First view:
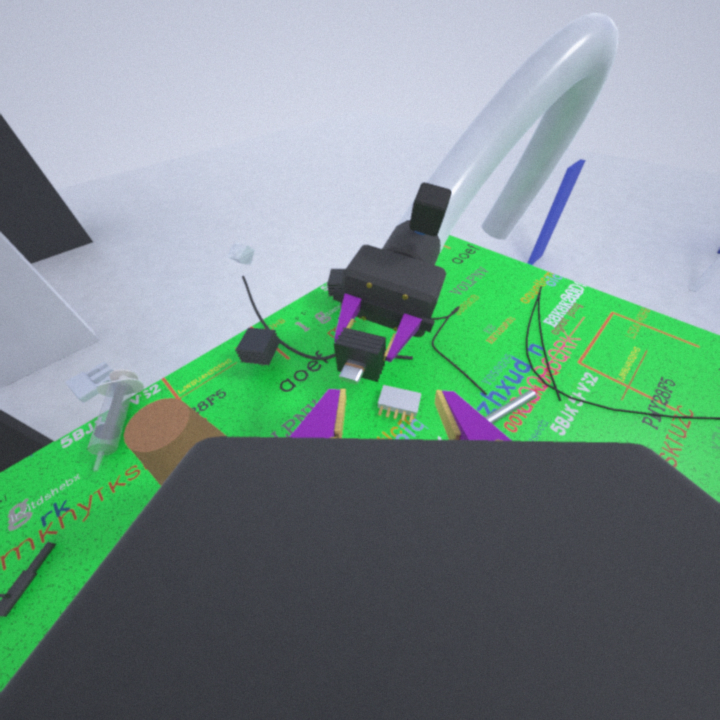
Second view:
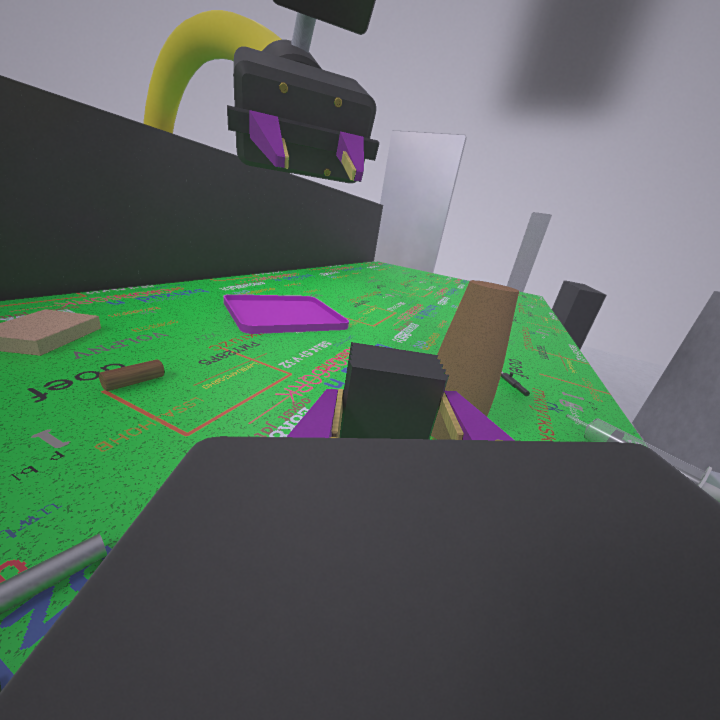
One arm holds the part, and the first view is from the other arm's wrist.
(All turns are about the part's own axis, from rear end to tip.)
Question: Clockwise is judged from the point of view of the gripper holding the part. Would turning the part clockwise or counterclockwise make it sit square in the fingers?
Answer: Counterclockwise
